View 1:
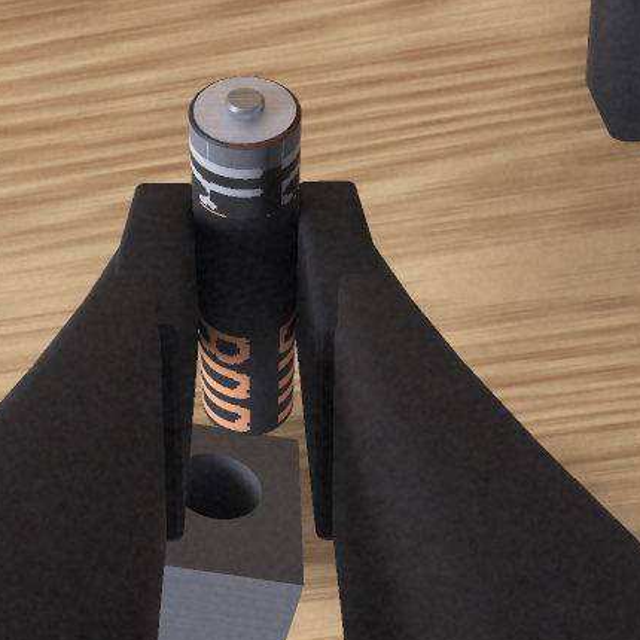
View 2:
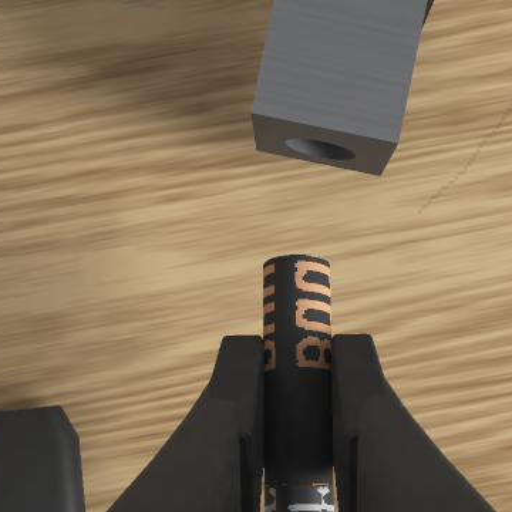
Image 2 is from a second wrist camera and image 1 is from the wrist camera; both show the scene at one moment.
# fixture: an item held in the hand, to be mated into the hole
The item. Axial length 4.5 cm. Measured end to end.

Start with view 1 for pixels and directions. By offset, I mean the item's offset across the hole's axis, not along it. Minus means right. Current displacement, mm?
-1.1 mm

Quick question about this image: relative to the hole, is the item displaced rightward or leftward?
It's displaced rightward.

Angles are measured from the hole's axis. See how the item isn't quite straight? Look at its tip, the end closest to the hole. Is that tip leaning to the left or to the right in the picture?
Right

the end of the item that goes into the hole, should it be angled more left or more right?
left

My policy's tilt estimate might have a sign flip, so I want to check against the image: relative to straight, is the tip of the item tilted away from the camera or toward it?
The tip is tilted away from the camera.

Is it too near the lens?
Yes

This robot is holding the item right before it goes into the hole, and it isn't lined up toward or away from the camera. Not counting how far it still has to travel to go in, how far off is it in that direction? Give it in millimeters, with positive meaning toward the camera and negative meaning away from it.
+5.9 mm
